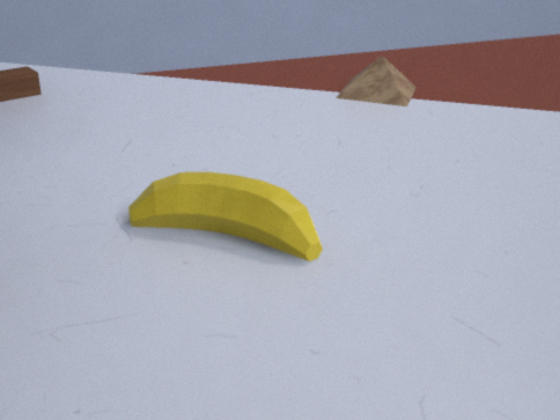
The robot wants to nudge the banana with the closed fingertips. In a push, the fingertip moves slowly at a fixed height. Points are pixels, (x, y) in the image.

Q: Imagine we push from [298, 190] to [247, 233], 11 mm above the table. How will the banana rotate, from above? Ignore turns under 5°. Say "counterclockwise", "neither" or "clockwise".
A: clockwise
